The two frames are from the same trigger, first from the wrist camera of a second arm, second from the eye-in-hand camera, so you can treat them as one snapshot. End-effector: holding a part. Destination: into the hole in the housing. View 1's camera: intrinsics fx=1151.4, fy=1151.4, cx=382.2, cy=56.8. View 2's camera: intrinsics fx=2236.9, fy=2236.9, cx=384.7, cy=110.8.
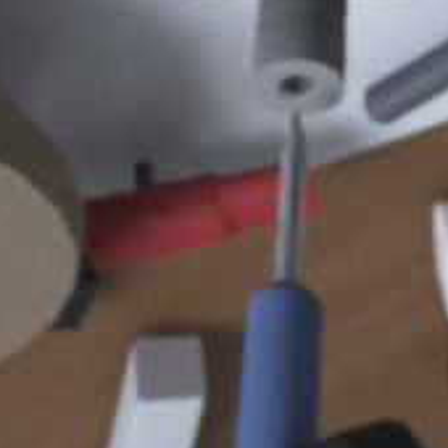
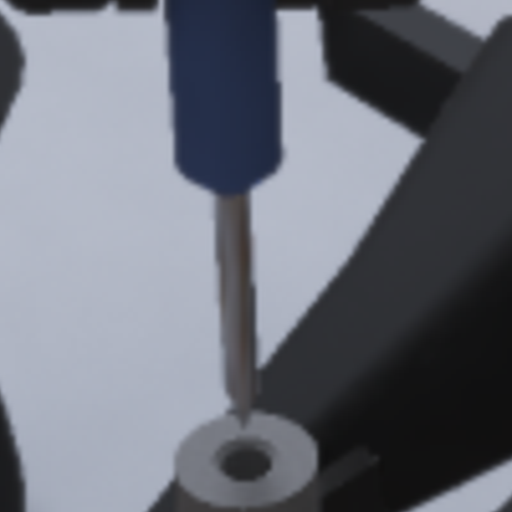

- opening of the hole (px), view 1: (298, 88)
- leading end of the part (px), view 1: (296, 110)
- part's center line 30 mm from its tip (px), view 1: (280, 407)
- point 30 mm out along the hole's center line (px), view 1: (281, 376)
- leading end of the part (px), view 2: (244, 427)
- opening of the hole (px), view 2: (245, 459)
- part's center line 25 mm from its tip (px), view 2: (225, 99)
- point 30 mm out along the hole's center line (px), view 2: (224, 65)
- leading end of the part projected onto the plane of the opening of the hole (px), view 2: (245, 459)
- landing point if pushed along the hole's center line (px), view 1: (298, 88)
